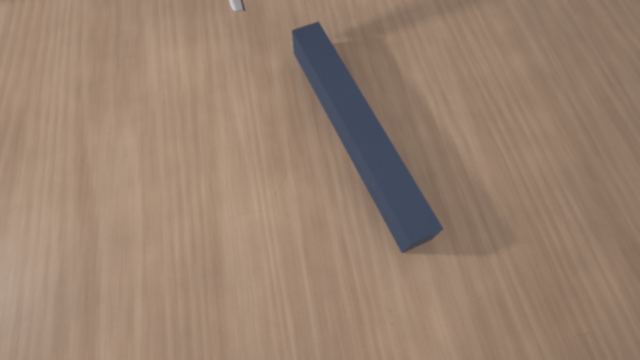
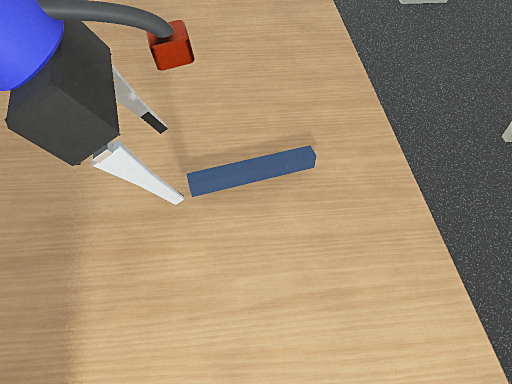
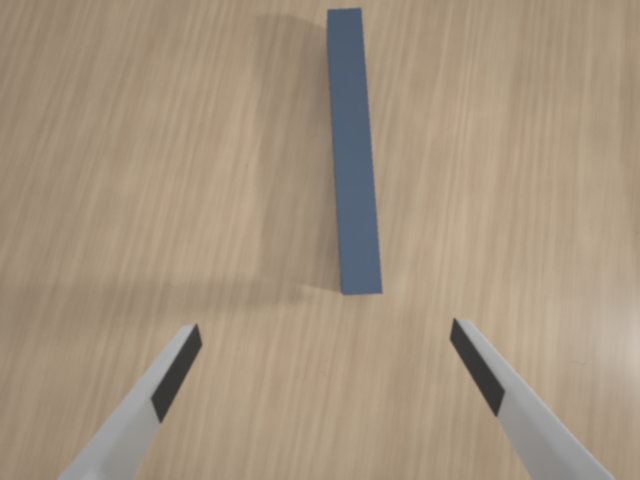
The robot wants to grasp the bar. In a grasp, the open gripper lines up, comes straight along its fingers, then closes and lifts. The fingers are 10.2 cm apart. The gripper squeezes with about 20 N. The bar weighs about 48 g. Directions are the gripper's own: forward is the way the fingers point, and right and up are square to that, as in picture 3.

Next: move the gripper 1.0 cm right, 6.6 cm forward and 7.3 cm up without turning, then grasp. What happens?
It's held firmly, and lifts cleanly.

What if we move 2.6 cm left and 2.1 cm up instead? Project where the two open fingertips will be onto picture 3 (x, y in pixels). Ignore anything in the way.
(120, 291) and (389, 284)

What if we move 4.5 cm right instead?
(311, 331) and (563, 326)

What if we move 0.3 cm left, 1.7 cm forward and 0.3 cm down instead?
(209, 313) and (429, 308)

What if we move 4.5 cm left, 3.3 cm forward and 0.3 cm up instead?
(137, 287) and (335, 282)

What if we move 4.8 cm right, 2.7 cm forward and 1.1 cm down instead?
(319, 313) and (521, 308)

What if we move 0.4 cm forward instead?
(204, 327) and (446, 321)
